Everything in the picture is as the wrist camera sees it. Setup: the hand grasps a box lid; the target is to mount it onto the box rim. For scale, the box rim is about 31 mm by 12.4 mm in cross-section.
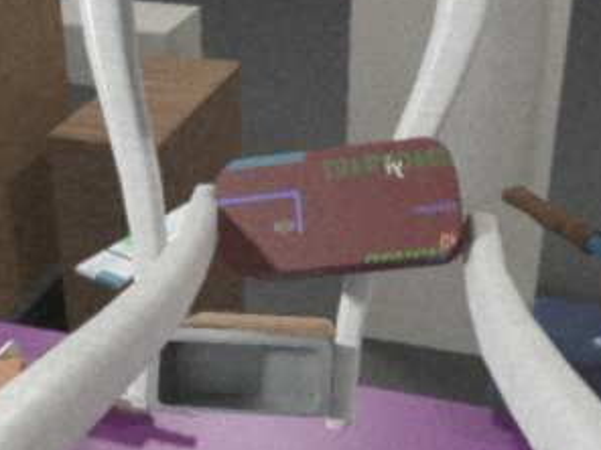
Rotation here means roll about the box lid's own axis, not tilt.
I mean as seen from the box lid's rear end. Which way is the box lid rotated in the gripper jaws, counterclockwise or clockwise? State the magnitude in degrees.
11° counterclockwise
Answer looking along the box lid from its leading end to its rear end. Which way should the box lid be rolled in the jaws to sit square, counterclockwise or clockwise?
counterclockwise
